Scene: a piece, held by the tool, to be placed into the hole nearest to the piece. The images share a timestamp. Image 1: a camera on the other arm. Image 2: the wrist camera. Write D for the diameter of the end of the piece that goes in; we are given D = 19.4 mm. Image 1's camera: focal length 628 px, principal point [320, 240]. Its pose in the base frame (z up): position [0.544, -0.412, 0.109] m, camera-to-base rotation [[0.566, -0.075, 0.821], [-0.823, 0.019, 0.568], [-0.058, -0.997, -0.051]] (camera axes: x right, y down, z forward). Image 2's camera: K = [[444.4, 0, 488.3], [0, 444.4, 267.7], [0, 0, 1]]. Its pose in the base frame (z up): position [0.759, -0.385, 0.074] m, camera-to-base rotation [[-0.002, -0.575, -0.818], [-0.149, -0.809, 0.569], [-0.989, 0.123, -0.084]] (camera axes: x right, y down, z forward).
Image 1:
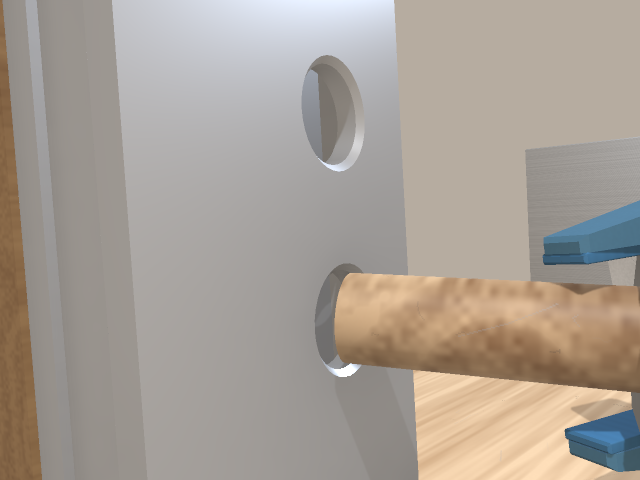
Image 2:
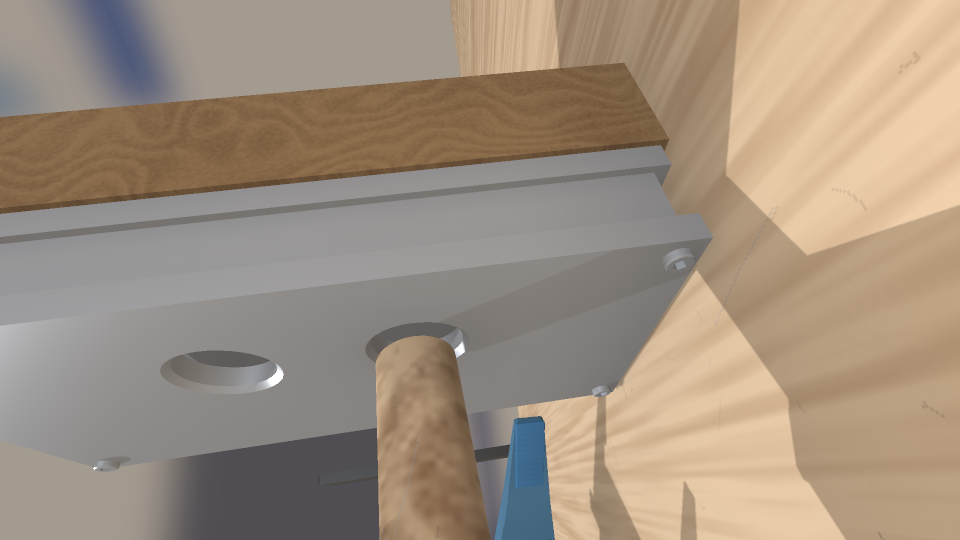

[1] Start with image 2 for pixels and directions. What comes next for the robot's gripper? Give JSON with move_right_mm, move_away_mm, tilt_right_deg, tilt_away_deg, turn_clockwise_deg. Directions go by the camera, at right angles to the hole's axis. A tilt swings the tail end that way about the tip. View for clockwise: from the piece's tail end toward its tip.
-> {"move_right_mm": 0.8, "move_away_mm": -2.9, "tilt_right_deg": -2, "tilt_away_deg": 14, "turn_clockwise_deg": 0}
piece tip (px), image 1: [349, 317]
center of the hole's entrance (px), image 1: [347, 319]
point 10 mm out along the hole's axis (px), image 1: [386, 322]
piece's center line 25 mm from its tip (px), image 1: [467, 326]
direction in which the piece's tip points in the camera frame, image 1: [-0.93, -0.03, 0.36]
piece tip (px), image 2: [416, 362]
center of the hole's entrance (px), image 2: [418, 347]
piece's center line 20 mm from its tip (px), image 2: [424, 438]
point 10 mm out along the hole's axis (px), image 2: [421, 387]
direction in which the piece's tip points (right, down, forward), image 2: [-0.21, -0.65, 0.74]
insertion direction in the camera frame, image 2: [-0.15, -0.81, 0.57]
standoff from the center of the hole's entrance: 2 mm
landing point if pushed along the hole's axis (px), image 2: [415, 353]
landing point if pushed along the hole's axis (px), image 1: [340, 317]
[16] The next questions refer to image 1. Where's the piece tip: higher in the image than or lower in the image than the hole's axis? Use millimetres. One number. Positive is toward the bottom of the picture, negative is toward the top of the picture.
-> 0
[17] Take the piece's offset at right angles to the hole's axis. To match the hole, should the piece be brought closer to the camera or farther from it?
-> Farther
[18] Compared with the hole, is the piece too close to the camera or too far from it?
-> Too close
